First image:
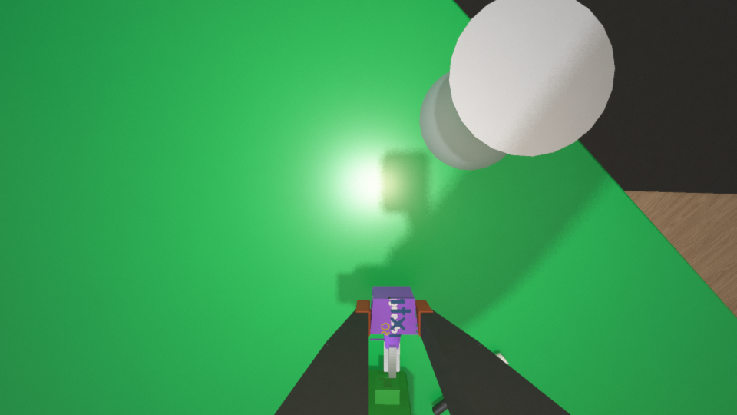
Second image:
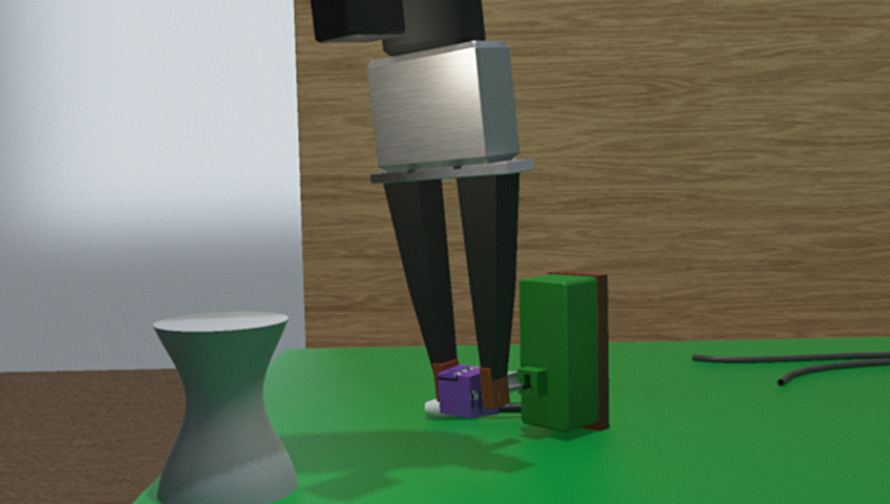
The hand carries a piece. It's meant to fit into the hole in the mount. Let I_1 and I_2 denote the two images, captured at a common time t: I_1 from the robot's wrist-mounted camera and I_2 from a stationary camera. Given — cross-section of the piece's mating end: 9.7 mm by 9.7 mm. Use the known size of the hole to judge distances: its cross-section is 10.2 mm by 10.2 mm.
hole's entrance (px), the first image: [387, 381]
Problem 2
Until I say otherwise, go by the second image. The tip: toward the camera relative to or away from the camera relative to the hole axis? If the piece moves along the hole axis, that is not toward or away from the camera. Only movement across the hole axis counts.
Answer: away
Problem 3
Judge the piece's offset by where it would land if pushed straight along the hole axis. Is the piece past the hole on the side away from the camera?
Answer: Yes
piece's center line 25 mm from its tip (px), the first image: [392, 333]
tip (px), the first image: [391, 373]
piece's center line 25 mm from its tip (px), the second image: [486, 387]
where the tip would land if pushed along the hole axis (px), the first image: [391, 384]
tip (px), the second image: [515, 380]
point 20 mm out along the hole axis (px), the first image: [387, 350]
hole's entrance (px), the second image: [527, 383]
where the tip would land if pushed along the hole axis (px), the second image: [523, 377]
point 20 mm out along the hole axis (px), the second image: [504, 388]
